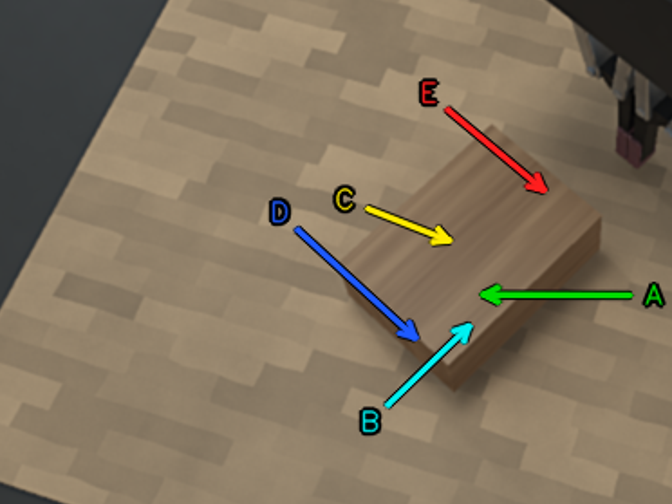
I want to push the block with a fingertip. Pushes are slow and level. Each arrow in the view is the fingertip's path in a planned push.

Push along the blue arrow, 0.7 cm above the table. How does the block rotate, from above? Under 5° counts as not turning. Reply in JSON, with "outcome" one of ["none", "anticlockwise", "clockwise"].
{"outcome": "anticlockwise"}
